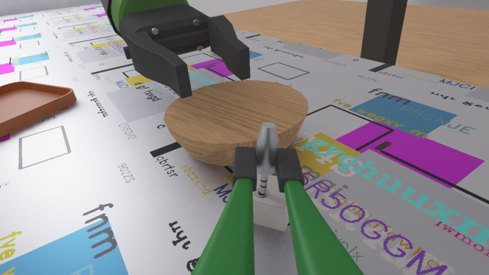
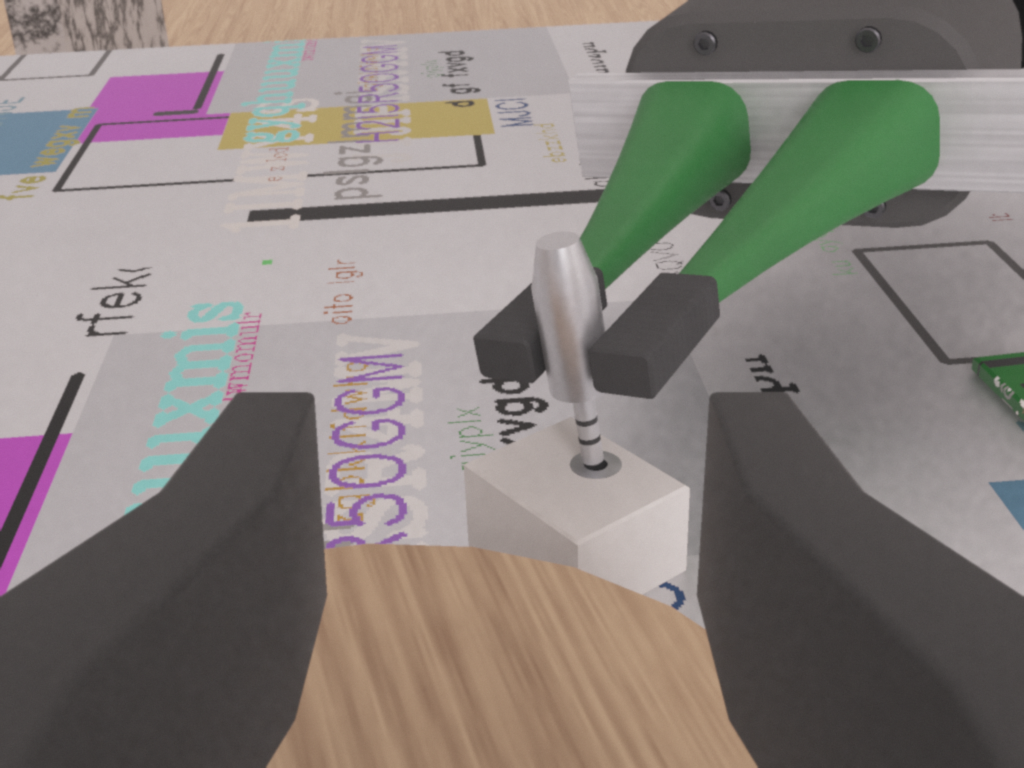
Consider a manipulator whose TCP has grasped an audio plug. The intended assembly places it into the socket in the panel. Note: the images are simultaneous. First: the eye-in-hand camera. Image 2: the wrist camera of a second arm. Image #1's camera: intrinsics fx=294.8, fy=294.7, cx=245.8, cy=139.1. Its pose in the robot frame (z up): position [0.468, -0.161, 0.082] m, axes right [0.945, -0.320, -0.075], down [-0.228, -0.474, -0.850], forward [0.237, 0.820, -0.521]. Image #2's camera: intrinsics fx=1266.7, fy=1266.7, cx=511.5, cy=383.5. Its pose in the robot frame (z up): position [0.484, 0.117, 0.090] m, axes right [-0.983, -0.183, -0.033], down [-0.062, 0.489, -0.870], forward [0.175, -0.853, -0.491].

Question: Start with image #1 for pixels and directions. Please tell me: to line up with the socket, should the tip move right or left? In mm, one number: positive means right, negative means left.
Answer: -0.5

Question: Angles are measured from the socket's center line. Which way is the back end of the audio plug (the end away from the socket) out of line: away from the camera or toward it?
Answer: Away from the camera

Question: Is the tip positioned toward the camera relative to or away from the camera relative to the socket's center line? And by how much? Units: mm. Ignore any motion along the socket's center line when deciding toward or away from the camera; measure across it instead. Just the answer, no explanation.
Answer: Toward, 0.1 mm

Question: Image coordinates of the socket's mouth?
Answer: (261, 192)

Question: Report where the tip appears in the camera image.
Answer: (262, 192)

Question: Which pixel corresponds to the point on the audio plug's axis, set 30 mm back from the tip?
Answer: (267, 141)

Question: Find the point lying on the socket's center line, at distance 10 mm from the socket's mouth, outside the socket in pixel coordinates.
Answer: (260, 177)

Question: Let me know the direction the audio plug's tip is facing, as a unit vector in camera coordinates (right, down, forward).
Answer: [-0.04, 0.88, 0.47]

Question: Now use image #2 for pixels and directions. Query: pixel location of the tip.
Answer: (593, 461)

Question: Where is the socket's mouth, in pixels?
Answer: (595, 464)

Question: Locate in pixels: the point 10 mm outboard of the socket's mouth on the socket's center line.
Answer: (595, 410)

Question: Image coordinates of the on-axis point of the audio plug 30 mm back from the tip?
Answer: (566, 293)

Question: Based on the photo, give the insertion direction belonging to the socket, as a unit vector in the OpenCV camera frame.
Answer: [0.03, 0.87, 0.49]

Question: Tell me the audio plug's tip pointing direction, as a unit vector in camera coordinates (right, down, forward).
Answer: [0.17, 0.86, 0.48]

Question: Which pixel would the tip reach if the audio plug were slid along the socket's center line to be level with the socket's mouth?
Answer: (593, 463)

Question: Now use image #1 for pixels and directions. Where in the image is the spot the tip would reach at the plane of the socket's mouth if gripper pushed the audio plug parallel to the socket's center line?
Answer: (262, 192)
